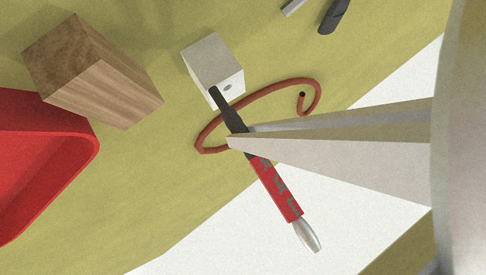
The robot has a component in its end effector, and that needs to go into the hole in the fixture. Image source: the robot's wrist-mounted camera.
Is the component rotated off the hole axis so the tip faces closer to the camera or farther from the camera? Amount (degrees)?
2° closer
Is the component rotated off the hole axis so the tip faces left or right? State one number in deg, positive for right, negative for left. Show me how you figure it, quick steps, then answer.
Tip at (212, 88)
50 mm back along its center line: (264, 170)
If it were straight, that would be at (266, 169)
The difference has a component of 1.8 px left
At about 2.11 px/mm, that's 1.8 / 2.11 = 0.9 mm
Its back end leans asin(0.9 / 50) = 1° that way, so its tip points right
Final answer: 1
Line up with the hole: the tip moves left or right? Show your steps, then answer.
Tip at (212, 88), hole at (227, 87)
Gap along the axis ≈ 0.2 mm
Pushed straight in, it lands at (212, 88)
Its miss has a component of 13.2 px left
Scale that way ≈ 1.88 px/mm
Offset = 13.2 / 1.88 = 7.0 mm
Final answer: right
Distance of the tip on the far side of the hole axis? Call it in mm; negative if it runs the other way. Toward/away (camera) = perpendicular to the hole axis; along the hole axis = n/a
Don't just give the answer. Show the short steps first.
Tip at (212, 88), hole at (227, 87)
Gap along the axis ≈ 0.2 mm
Pushed straight in, it lands at (212, 88)
Its miss has a component of 8.4 px closer to the camera
Scale that way ≈ 0.83 px/mm
Offset = 8.4 / 0.83 = 10.1 mm
Final answer: -10.1
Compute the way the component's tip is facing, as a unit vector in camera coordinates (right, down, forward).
[-0.53, -0.81, 0.25]
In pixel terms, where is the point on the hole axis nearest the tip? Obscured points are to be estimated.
(227, 88)
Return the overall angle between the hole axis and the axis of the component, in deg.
2
